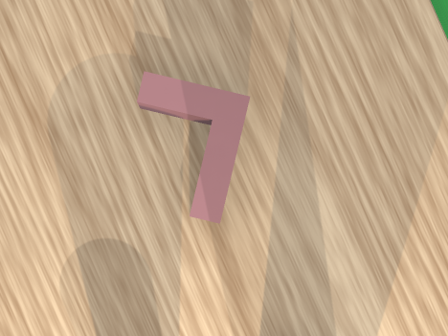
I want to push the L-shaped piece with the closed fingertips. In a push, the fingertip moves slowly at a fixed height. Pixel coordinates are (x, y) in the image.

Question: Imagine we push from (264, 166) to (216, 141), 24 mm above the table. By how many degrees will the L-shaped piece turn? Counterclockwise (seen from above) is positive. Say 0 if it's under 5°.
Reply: 0
